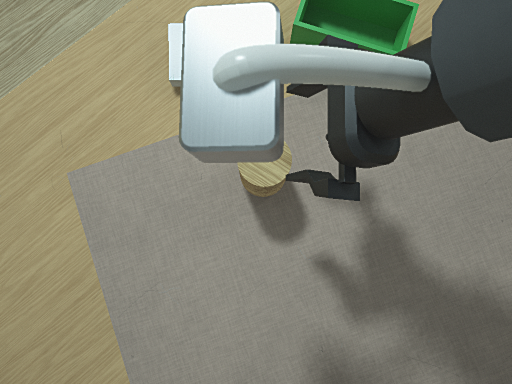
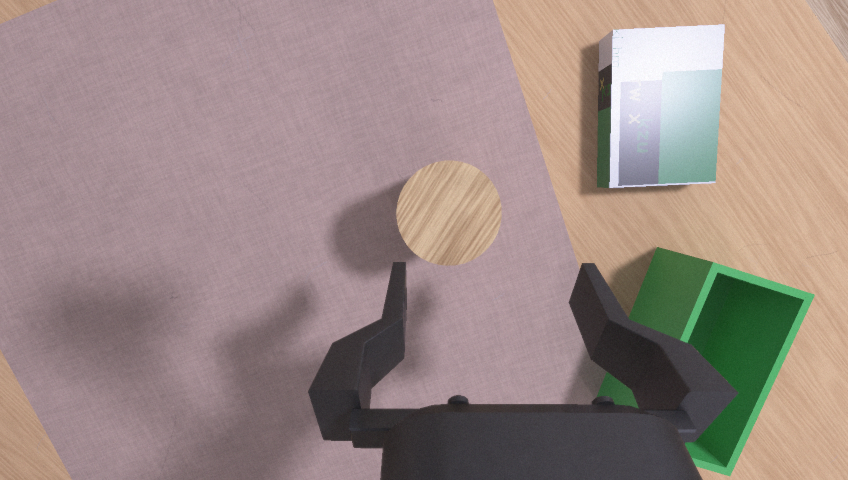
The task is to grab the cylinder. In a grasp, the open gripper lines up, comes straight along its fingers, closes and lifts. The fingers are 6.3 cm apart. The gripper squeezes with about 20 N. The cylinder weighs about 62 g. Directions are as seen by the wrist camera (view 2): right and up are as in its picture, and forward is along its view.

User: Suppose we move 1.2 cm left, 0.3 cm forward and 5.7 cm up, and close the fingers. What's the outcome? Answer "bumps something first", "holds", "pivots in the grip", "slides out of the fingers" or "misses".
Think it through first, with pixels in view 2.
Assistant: Open fingertips: [375, 132] and [540, 134]
Their height above the table: 7.9 cm
Way in: clear.
Between the pads: nothing. They close 1.3 cm to the side of it.
Answer: misses
